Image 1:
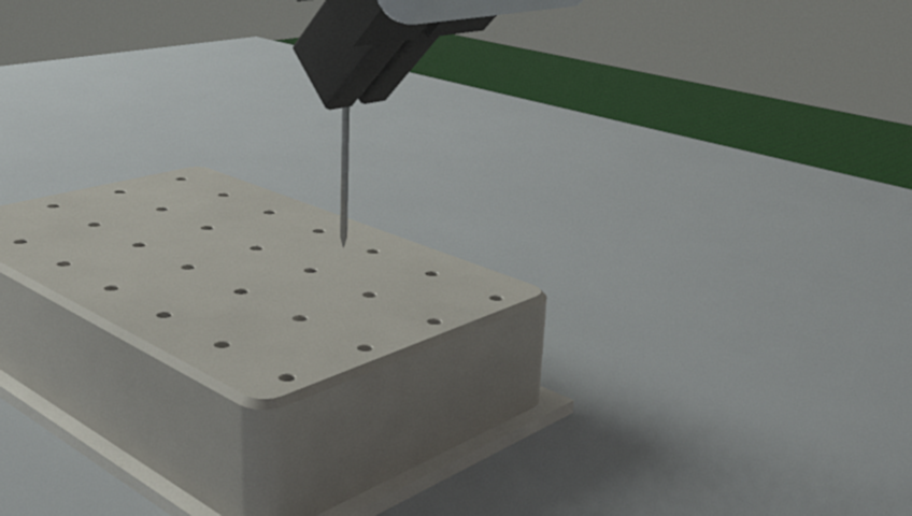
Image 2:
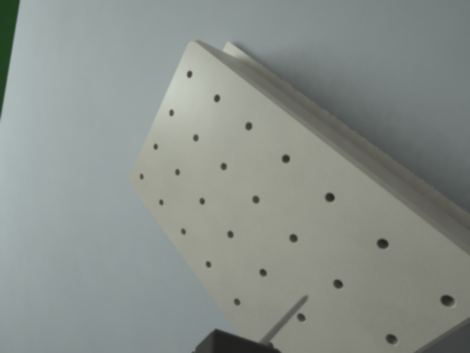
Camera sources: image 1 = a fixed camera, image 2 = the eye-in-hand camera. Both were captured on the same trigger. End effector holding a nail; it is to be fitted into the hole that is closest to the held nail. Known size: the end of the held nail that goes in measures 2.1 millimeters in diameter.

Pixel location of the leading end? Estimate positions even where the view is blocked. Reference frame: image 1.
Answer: (343, 247)

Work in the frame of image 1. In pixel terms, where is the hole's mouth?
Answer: (369, 294)

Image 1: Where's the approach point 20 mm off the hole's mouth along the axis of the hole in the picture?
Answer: (371, 225)

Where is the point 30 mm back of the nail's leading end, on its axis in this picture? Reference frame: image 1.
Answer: (345, 139)

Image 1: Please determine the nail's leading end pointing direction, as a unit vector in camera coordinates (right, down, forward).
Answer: [-0.05, 0.94, 0.33]

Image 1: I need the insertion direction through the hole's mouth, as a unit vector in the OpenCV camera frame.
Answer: [-0.04, 0.94, 0.34]

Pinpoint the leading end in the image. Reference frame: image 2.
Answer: (308, 295)

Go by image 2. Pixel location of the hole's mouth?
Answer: (338, 284)

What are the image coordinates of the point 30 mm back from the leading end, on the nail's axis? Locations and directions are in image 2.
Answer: (269, 336)

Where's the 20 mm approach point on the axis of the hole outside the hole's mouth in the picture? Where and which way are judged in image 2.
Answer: (321, 306)

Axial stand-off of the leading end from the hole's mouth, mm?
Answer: 14 mm

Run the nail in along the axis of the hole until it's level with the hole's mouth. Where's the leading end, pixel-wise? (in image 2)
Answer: (320, 282)

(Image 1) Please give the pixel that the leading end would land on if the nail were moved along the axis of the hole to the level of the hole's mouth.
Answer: (342, 294)

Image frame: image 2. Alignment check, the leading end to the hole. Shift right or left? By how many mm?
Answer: right, 7 mm

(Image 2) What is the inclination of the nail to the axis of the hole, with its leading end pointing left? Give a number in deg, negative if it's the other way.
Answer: 0

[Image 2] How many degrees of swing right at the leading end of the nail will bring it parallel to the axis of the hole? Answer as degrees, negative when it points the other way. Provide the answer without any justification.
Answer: 0
